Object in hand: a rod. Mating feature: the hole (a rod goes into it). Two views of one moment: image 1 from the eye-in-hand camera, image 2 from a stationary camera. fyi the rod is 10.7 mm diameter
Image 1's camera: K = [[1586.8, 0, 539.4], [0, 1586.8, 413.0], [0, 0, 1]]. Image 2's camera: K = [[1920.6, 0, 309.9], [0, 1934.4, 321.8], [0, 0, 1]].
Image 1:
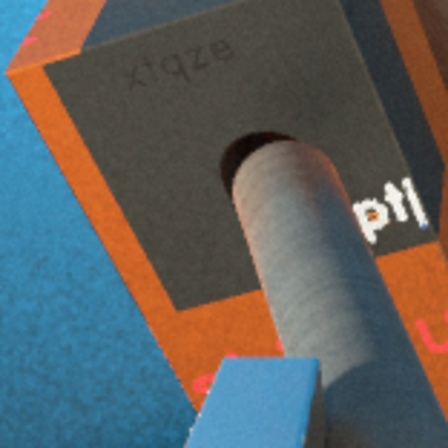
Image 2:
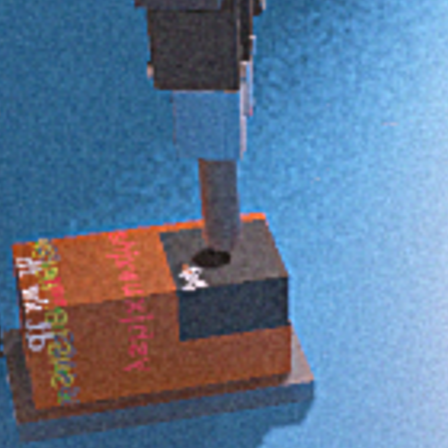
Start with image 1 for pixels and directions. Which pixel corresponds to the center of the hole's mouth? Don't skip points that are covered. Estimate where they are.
(271, 179)
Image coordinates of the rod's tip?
(284, 185)
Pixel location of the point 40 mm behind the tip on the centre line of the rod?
(371, 409)
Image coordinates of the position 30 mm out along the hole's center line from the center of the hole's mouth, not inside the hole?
(228, 340)
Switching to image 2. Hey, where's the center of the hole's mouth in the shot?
(211, 257)
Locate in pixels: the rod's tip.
(223, 238)
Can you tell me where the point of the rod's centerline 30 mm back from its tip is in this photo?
(217, 165)
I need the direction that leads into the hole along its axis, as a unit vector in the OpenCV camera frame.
[0.01, 0.82, 0.57]
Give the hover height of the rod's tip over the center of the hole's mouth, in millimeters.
8 mm
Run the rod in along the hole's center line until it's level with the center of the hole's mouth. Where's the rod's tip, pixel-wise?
(224, 263)
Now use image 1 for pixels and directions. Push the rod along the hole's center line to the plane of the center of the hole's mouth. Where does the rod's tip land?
(295, 146)
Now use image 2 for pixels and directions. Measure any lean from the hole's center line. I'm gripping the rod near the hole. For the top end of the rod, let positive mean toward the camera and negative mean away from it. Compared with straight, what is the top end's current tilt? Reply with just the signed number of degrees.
17
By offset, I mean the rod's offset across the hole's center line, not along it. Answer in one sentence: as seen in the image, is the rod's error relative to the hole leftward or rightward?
Its error is rightward.
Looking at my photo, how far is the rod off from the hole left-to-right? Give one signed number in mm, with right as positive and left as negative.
+4 mm
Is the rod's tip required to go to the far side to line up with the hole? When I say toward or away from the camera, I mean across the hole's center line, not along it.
Yes
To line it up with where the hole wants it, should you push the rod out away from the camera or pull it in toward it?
Push out
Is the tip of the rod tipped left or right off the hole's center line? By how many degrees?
Right, 1°
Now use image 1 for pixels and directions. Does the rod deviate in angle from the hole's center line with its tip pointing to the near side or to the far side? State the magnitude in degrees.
Far side, 7°
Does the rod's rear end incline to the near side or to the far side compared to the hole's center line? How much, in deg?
Near side, 7°
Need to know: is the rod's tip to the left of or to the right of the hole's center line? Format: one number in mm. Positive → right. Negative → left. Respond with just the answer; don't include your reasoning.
1
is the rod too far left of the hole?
no
